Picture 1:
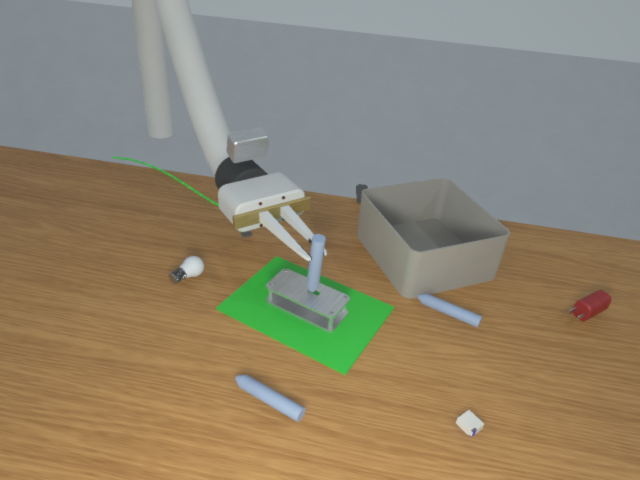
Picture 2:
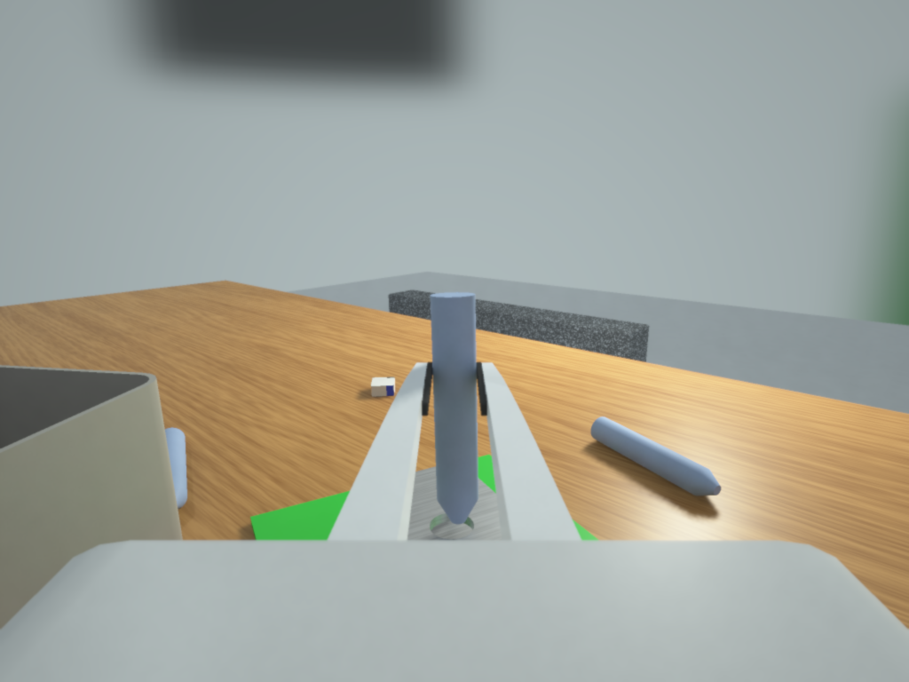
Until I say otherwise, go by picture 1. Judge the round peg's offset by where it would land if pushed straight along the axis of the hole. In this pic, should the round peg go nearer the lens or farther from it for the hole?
Farther
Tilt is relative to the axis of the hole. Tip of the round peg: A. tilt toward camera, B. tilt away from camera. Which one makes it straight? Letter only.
A
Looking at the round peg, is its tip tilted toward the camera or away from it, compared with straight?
away
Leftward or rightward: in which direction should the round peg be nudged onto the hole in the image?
Rightward
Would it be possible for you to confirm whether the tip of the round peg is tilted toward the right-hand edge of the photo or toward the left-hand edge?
It is tilted toward the left-hand edge.
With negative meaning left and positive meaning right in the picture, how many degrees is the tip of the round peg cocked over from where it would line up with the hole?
-3°
